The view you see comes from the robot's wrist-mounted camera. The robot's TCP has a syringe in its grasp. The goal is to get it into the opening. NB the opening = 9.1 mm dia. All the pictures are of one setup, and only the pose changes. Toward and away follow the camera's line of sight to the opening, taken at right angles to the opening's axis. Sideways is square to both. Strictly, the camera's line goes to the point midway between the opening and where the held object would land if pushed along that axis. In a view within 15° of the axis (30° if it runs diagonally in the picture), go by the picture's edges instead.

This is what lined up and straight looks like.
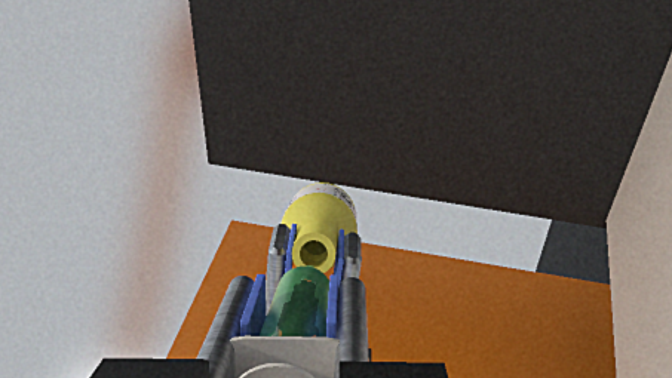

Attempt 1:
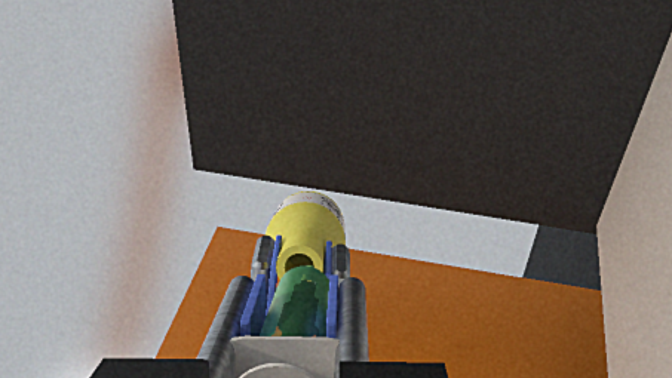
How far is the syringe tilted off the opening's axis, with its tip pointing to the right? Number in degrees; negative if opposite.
+1

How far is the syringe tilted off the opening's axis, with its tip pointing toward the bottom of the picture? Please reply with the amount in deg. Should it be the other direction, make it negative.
0

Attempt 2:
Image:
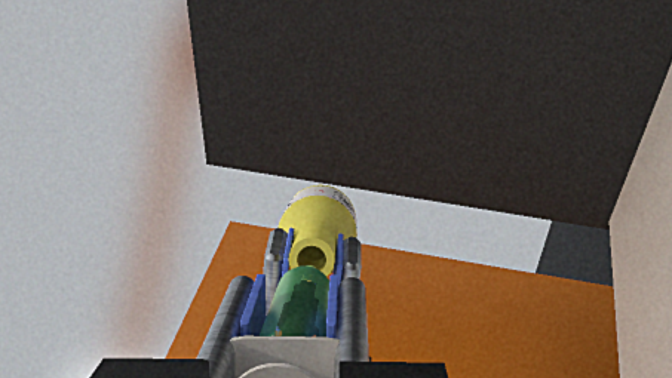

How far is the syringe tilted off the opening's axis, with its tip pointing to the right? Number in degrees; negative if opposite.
0

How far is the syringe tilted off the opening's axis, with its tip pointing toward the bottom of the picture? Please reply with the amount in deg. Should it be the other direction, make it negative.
0

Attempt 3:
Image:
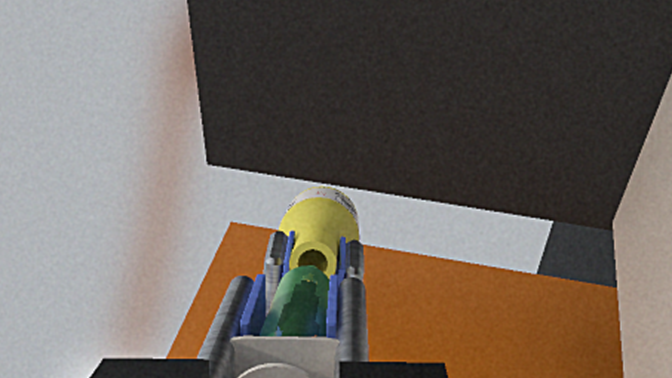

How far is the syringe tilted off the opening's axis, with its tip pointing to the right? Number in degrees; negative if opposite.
0

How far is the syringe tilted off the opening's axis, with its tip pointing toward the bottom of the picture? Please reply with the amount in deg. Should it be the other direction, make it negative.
0

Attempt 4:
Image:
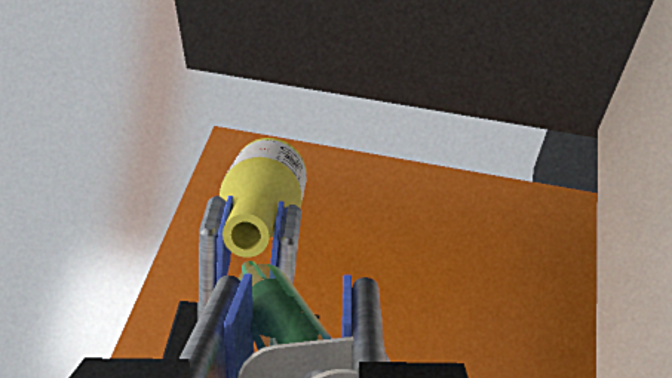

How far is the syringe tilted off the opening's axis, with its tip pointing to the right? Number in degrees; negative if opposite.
-13

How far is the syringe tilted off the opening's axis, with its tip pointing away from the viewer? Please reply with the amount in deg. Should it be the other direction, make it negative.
+12

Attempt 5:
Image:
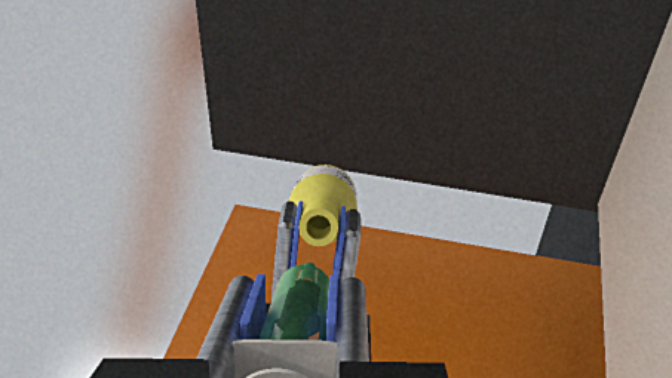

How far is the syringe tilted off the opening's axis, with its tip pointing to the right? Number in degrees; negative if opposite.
0

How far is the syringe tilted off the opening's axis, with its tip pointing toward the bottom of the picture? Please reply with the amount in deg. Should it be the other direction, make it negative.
0

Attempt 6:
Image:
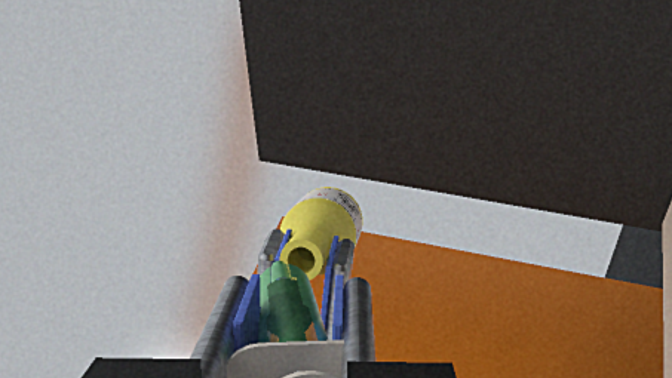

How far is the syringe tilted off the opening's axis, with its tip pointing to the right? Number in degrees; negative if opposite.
-14

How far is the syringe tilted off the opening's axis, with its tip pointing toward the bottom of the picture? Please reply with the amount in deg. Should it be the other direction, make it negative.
-1

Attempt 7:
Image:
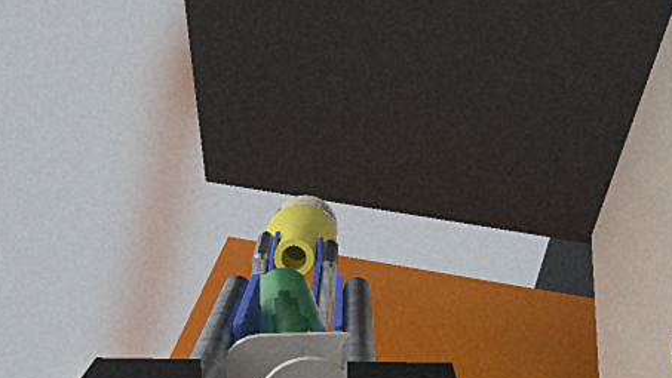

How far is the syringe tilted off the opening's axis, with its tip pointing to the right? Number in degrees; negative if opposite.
-8

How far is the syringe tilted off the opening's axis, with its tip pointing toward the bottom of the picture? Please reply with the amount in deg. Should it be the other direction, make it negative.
0
